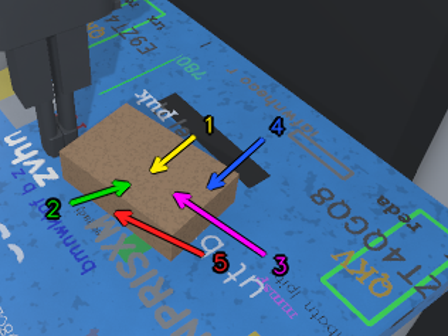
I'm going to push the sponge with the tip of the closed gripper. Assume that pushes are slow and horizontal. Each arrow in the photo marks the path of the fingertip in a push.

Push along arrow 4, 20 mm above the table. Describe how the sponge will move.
It slides, and turns clockwise by about 20° (seen from above).
